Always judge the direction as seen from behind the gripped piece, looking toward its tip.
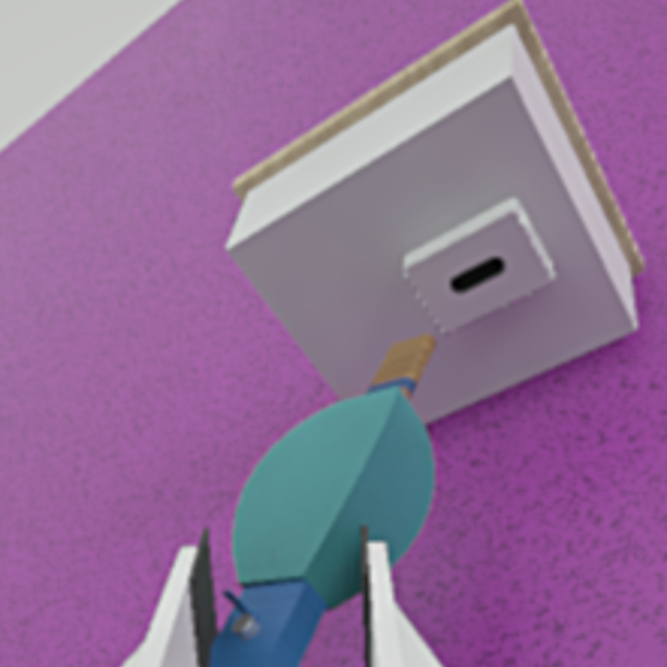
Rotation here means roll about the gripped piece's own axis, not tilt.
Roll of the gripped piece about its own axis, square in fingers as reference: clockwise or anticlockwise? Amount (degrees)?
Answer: anticlockwise, 34 degrees
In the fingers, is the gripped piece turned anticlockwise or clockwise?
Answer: anticlockwise
